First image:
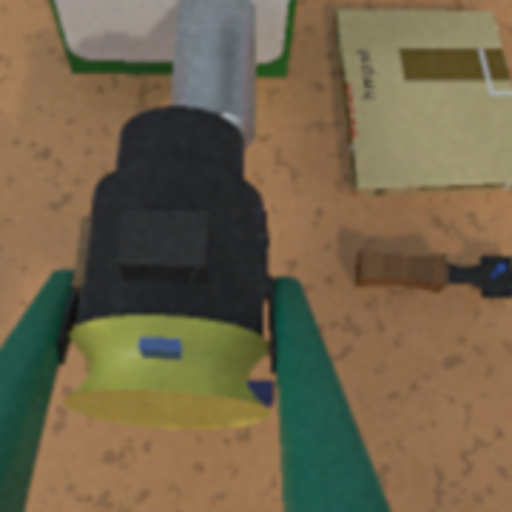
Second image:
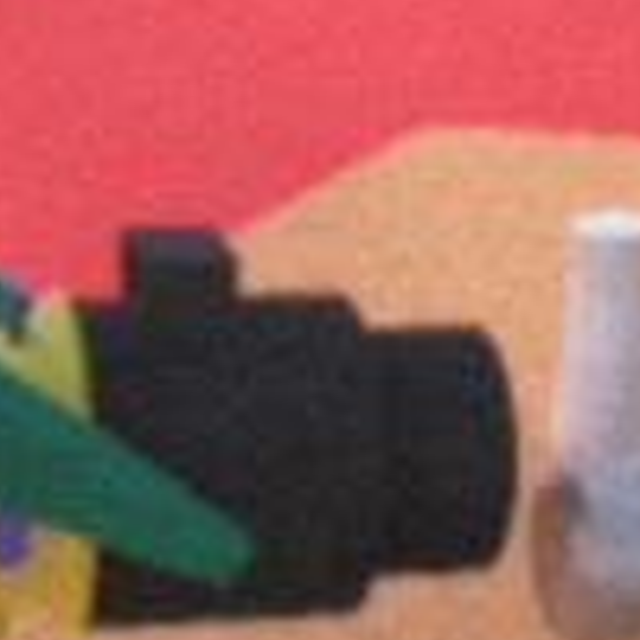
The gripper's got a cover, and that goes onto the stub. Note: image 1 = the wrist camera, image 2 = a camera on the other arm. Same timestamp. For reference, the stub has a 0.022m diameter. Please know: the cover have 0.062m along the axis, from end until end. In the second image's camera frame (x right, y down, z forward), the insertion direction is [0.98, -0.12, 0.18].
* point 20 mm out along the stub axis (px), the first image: [208, 216]
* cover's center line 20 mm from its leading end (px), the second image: [310, 455]

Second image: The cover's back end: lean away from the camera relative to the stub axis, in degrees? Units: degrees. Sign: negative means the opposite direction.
-2
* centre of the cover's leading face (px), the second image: [478, 448]
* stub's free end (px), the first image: [211, 141]
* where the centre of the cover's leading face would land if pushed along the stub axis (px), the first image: [183, 115]
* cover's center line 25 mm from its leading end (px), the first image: [175, 241]
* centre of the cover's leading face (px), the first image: [182, 141]
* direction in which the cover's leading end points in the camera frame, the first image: [0.01, -0.79, 0.61]

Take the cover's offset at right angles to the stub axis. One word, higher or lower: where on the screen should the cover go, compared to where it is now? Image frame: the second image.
lower

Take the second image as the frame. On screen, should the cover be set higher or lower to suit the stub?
lower
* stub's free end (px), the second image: [552, 562]
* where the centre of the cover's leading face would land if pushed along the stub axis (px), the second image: [535, 441]
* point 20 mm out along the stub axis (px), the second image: [385, 583]

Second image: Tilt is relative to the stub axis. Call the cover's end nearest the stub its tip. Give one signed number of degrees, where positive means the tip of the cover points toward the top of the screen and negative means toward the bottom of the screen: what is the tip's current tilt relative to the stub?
-4

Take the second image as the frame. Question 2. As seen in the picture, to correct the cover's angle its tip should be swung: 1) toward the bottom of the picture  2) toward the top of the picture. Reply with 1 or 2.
2

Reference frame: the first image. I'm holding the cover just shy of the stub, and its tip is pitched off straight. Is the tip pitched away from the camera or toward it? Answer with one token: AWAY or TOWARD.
AWAY

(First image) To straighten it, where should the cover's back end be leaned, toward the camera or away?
It should be leaned away from the camera.
